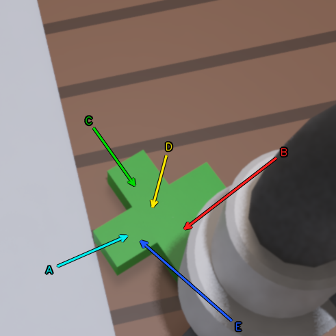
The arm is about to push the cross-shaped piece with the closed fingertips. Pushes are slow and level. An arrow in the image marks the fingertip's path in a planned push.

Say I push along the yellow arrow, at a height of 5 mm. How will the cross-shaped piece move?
It slides, and turns counterclockwise by about 15° (seen from above).
